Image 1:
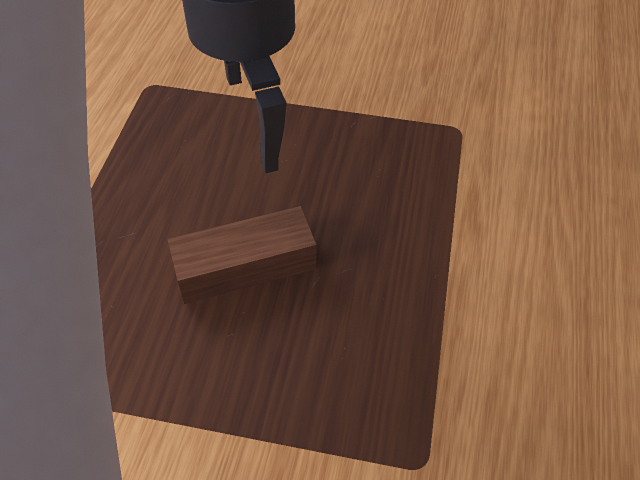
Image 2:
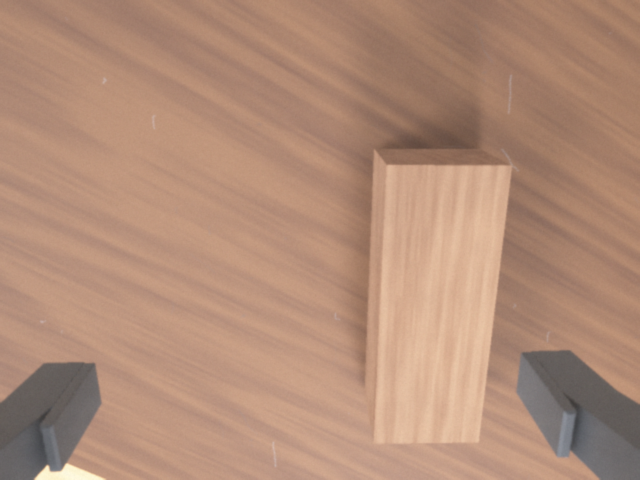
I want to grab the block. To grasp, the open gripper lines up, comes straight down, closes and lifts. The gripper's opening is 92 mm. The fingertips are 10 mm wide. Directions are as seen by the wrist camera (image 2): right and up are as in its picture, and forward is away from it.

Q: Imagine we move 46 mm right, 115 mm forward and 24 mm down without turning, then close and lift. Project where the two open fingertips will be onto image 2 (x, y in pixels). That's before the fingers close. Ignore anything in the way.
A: (314, 368) and (527, 363)

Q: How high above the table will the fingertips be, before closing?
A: 21 mm

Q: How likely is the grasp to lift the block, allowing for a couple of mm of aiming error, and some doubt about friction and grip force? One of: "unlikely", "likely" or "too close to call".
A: likely

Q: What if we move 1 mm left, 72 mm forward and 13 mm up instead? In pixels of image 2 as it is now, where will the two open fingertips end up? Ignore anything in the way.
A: (180, 292) and (441, 286)
